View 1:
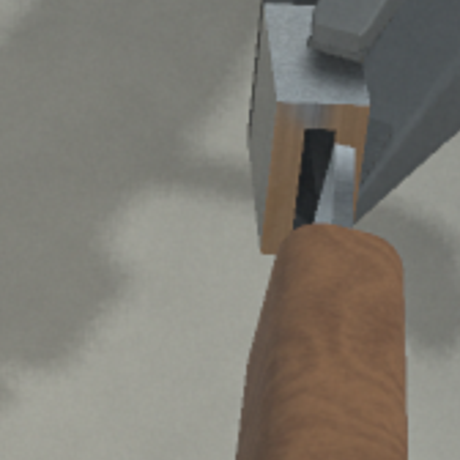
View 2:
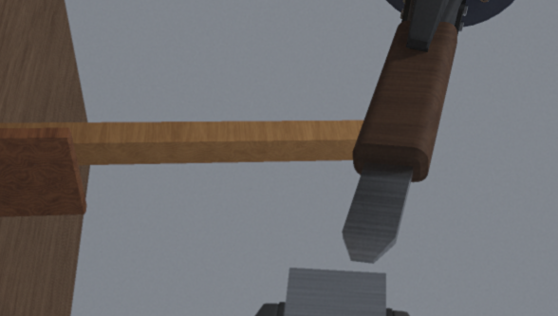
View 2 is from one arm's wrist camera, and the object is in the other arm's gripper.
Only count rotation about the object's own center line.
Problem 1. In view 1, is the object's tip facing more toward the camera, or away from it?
away

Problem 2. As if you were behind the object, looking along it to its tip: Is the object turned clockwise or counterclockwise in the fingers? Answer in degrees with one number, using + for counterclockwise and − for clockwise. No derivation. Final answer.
-11
